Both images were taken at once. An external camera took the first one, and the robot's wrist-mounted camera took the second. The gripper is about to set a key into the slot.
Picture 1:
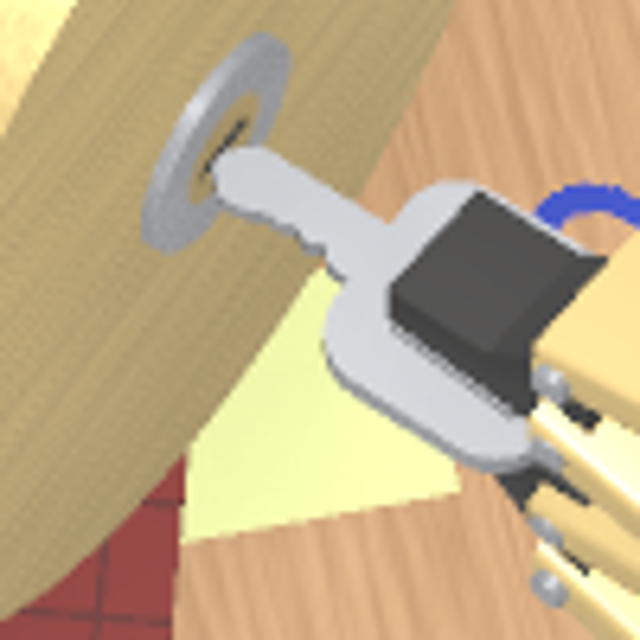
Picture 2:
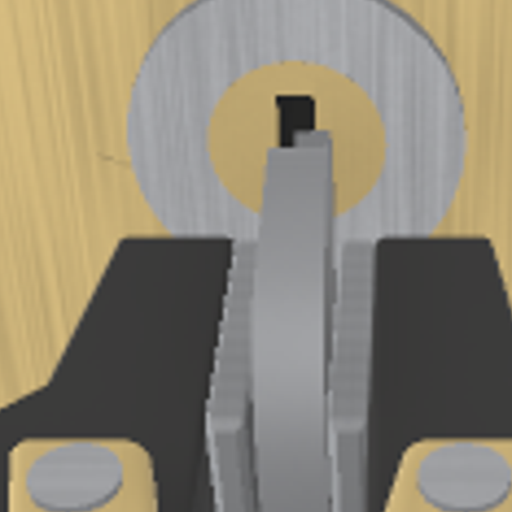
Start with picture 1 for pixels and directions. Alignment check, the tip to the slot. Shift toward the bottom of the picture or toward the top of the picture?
Up

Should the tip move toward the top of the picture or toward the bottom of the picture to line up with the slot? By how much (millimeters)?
Up, 1.9 mm

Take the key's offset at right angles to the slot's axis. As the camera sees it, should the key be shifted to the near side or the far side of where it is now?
the near side

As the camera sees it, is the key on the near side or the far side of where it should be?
the far side

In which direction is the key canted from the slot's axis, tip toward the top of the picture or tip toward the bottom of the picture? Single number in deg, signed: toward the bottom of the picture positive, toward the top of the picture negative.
-1

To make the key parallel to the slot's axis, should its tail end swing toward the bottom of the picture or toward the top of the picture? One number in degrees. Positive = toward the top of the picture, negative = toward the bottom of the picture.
+1
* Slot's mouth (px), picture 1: (223, 147)
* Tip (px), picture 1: (218, 164)
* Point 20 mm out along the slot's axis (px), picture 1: (373, 236)
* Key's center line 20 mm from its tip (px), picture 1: (366, 257)
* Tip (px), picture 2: (316, 161)
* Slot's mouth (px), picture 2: (297, 144)
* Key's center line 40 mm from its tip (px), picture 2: (302, 464)
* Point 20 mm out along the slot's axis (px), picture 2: (282, 267)
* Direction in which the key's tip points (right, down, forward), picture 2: [-0.04, -0.58, 0.81]
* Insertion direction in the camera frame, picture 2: [-0.02, -0.57, 0.82]
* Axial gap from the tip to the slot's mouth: 0.2 mm
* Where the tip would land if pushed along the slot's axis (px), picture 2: (316, 160)
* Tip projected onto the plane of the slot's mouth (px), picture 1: (216, 163)
